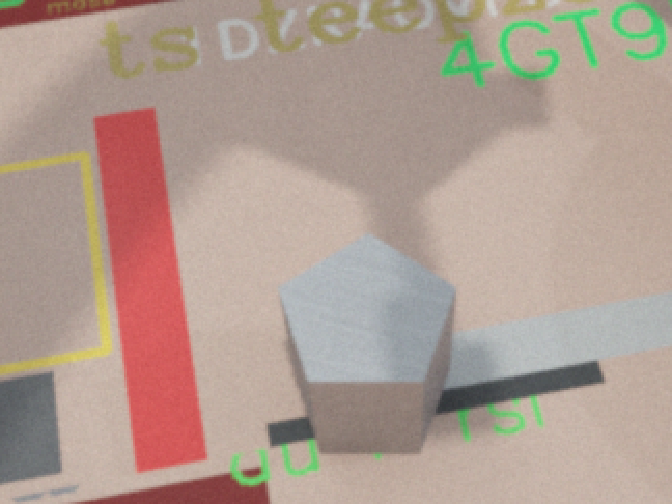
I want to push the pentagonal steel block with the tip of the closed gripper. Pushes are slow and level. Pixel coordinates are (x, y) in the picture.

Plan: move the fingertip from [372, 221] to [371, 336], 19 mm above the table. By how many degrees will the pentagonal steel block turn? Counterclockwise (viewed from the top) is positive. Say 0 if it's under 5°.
0
